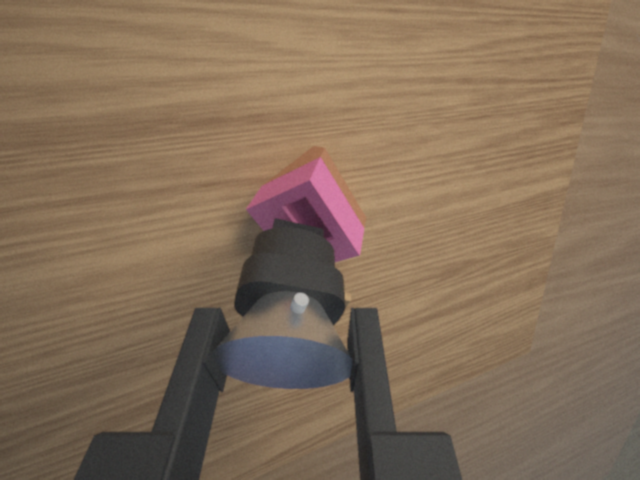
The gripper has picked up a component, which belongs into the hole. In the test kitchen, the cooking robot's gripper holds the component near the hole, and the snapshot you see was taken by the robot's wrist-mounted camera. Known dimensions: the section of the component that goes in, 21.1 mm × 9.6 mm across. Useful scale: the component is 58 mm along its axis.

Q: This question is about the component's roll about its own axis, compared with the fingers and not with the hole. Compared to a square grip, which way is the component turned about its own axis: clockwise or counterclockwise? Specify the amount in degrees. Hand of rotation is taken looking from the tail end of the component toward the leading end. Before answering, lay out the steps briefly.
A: Across its leading end, its midline runs from (273, 226) to (319, 236)
Square in the fingers, that would run from (273, 231) to (320, 231)
So it's rolled about 17° clockwise
Final answer: clockwise, 17°
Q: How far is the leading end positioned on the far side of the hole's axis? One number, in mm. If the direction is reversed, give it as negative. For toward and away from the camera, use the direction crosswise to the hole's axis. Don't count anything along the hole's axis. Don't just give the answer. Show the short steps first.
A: Leading end at (296, 231), hole at (308, 223)
Gap along the axis ≈ 2.6 mm
Pushed straight in, it lands at (298, 227)
Its miss has a component of 8.0 px farther from the camera
Scale that way ≈ 1.75 px/mm
Offset = 8.0 / 1.75 = 4.6 mm
Final answer: +4.6
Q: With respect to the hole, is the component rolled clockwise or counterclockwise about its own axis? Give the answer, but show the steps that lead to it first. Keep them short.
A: Across its leading end, its midline runs from (273, 226) to (319, 236)
Matched to the hole, that would run from (282, 215) to (309, 245)
So it's rolled about 41° counterclockwise
Final answer: counterclockwise
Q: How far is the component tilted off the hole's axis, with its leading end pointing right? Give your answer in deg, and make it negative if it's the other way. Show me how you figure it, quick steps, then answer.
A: Leading end at (296, 231)
50 mm back along its center line: (287, 339)
If it were straight, that would be at (253, 332)
The difference has a component of 33.4 px right
At about 3.25 px/mm, that's 33.4 / 3.25 = 10.3 mm
Its tail end leans asin(10.3 / 50) = 12° that way, so its leading end points left
Final answer: -12
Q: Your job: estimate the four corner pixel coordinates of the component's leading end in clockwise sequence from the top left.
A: (275, 217), (322, 228), (316, 243), (271, 233)
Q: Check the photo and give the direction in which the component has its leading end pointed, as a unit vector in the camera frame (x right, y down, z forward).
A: [0.00, -0.69, 0.72]
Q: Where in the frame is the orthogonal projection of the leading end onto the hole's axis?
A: (307, 226)
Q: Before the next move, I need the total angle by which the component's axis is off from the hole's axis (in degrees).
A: 12°
